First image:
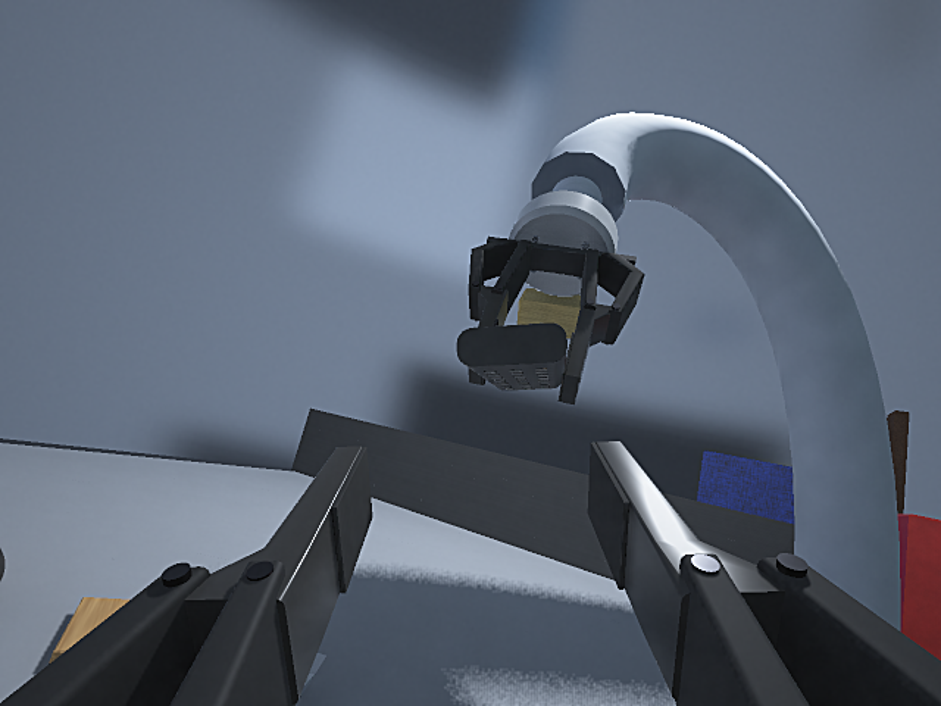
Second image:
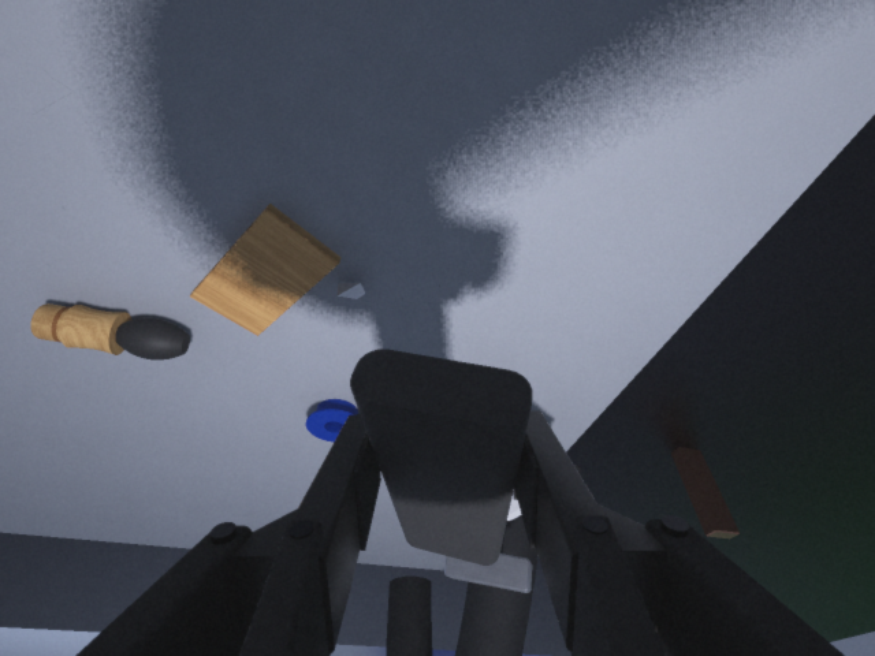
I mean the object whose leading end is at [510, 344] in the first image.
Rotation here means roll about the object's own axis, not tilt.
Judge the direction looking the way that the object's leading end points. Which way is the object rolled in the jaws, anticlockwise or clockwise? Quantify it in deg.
clockwise, 15°

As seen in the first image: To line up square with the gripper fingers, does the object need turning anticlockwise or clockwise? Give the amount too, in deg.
clockwise, 15°
